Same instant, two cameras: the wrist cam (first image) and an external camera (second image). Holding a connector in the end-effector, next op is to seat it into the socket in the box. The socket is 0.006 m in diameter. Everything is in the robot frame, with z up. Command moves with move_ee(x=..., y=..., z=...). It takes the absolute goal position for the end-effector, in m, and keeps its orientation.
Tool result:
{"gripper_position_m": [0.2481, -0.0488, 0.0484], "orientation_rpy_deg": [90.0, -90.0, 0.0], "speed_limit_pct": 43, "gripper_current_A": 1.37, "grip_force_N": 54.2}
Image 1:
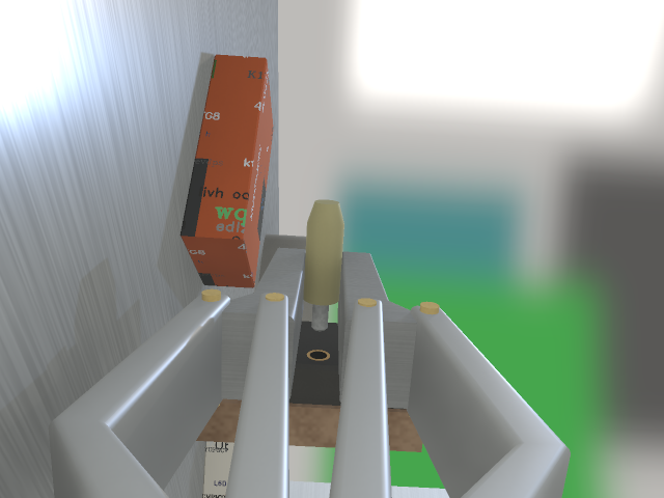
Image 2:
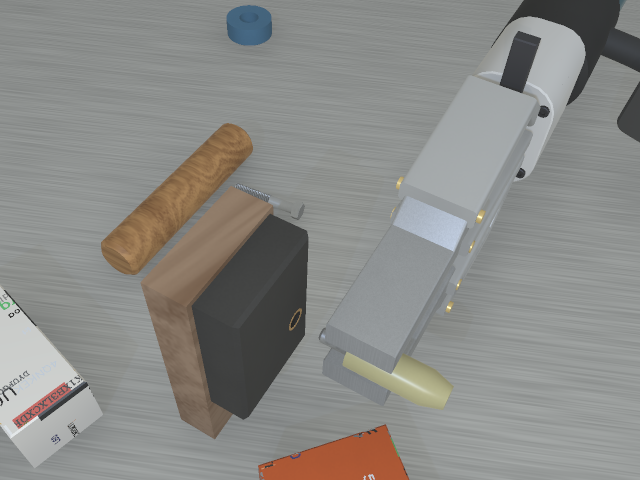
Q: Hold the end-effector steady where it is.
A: move_ee(x=0.2481, y=-0.0488, z=0.0484)
